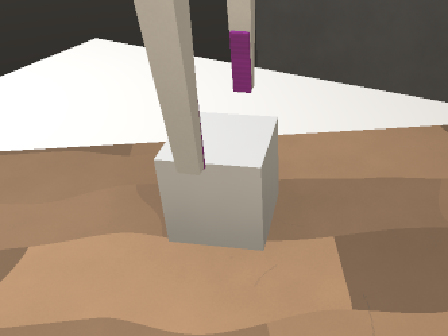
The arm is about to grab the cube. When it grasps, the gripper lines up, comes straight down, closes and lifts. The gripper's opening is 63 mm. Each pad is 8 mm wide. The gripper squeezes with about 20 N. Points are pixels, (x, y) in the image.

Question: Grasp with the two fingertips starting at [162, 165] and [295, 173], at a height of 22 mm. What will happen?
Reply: It's held firmly, and lifts cleanly.
